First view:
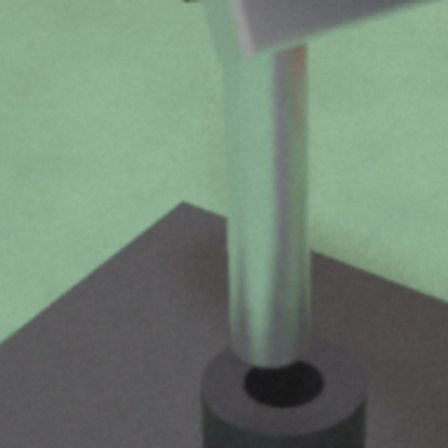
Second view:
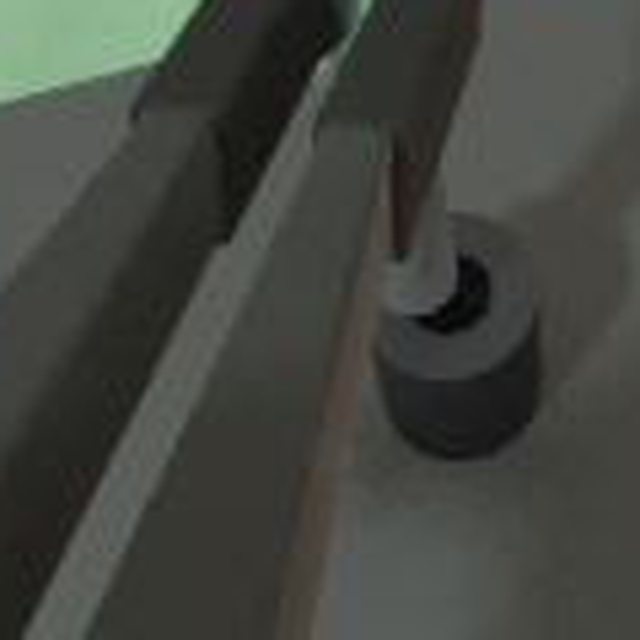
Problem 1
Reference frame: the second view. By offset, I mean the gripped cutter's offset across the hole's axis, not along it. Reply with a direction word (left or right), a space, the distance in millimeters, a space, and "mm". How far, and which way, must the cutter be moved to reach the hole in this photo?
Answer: right 3.9 mm
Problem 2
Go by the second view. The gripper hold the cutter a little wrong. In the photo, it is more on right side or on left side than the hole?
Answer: Left side
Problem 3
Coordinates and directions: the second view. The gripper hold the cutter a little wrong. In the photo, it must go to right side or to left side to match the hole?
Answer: Right side
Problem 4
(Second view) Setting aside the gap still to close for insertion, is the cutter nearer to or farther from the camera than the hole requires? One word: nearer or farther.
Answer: nearer
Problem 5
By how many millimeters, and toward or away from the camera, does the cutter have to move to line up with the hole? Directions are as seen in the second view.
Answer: 0.9 mm away from the camera.
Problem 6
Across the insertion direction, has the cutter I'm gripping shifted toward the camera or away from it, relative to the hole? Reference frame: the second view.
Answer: It has shifted toward the camera.
